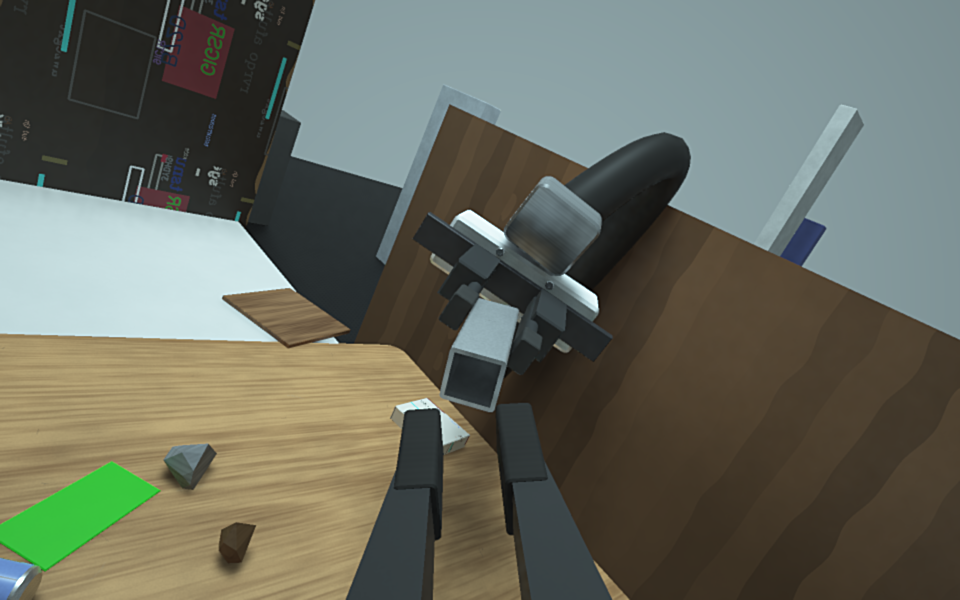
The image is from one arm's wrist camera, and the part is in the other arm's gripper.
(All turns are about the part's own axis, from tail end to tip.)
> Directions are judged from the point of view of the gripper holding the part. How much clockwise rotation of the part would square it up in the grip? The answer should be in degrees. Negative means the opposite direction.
-19

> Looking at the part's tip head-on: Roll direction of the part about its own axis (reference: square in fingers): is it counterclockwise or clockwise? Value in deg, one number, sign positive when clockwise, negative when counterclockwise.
-19

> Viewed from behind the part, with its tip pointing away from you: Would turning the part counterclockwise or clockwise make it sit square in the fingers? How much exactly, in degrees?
19° counterclockwise

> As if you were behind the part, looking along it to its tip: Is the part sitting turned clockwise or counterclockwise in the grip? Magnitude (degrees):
19° clockwise
